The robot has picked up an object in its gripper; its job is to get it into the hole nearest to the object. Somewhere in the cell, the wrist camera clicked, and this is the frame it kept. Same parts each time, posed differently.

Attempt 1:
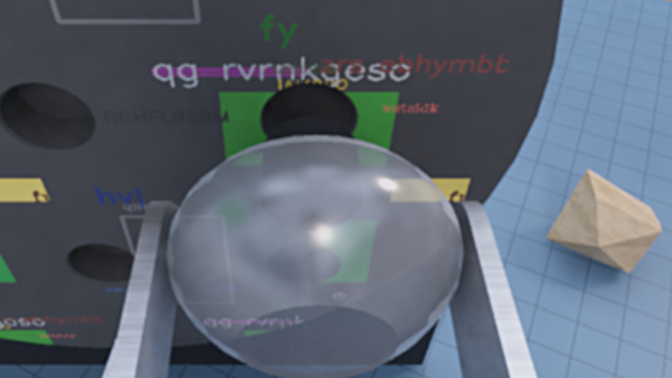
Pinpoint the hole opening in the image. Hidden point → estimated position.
(308, 120)

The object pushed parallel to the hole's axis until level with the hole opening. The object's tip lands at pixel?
(308, 120)

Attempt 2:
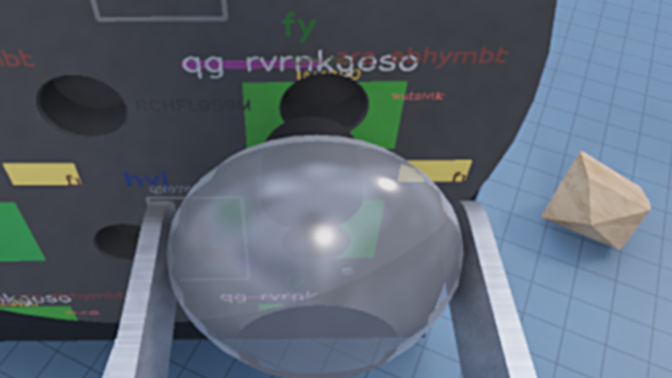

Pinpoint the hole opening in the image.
(324, 107)

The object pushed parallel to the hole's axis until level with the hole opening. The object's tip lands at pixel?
(307, 86)

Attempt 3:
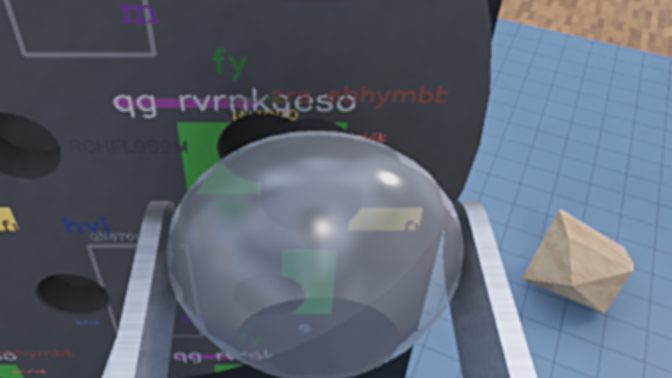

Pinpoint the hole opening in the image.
(263, 149)

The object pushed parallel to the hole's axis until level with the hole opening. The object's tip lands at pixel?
(308, 123)

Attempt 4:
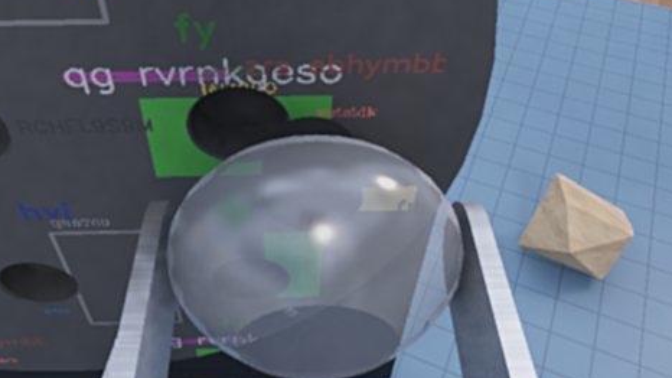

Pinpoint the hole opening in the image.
(239, 127)

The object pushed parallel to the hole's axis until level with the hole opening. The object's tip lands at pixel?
(309, 144)

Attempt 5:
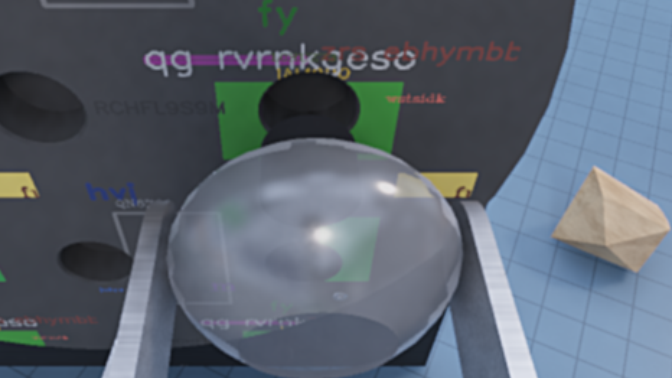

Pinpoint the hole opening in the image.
(309, 111)

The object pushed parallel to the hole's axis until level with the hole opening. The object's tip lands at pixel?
(307, 127)
